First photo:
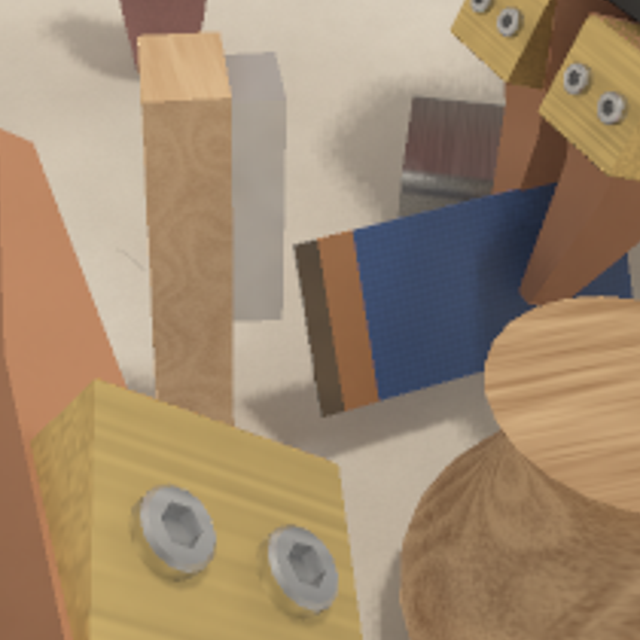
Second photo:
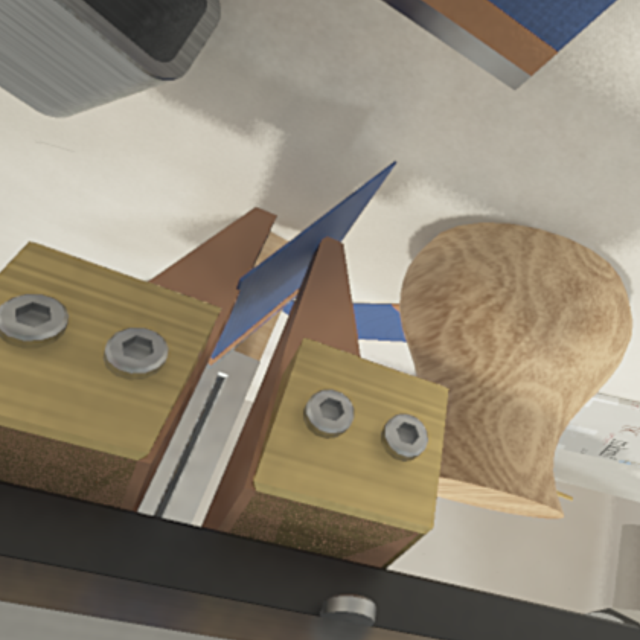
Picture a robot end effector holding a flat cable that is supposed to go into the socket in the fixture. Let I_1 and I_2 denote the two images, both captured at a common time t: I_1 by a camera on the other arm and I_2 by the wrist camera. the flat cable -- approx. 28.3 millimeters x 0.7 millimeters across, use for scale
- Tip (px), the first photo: [307, 331]
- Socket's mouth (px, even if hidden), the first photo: [278, 189]
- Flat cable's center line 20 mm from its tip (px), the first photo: [421, 301]
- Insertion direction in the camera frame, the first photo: [-1.00, 0.05, 0.01]
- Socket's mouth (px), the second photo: [190, 446]
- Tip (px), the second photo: [264, 321]
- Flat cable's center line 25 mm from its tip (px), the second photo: [284, 286]
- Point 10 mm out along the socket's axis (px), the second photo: [208, 446]
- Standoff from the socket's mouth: 4.5 mm
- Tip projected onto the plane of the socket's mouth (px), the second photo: [255, 324]
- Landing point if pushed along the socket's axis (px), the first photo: [278, 333]
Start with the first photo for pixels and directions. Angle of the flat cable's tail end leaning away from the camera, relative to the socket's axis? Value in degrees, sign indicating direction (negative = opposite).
13
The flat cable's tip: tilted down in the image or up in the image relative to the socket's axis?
Down
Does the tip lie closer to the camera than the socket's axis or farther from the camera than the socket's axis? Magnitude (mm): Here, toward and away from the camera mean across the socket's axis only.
16.3 mm farther
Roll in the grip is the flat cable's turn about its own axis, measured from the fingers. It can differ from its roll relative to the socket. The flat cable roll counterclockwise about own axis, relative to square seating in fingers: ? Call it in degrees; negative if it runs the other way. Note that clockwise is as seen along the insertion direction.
-26
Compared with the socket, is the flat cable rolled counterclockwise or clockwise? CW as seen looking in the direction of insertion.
Clockwise
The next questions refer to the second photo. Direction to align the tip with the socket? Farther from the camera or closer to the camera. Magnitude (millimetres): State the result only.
14.9 mm closer
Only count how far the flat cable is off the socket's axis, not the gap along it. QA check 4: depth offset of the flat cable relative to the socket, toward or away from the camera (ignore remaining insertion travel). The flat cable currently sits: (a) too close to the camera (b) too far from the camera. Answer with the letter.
b
